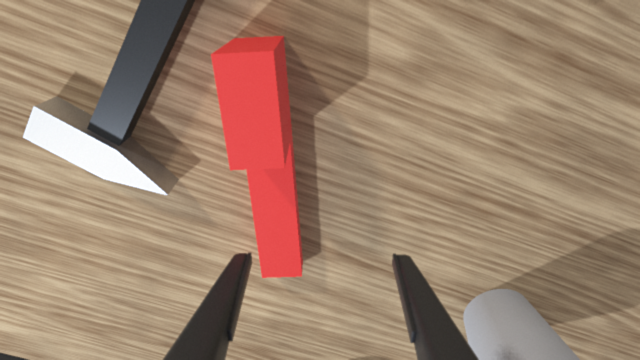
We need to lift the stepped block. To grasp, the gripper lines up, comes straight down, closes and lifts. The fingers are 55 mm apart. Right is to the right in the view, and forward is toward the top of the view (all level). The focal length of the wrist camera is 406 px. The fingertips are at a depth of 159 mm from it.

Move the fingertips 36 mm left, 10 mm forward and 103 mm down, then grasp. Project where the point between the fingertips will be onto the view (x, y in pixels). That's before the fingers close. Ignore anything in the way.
(263, 139)

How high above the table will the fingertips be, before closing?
20 mm

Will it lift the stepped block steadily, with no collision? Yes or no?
Yes

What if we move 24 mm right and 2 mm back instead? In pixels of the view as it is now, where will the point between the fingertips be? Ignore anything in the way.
(382, 262)

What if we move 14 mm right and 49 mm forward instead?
(363, 142)

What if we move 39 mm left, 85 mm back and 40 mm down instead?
(253, 333)

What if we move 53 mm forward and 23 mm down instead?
(322, 110)

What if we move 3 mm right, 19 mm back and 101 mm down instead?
(326, 182)

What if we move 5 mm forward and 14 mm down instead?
(322, 228)
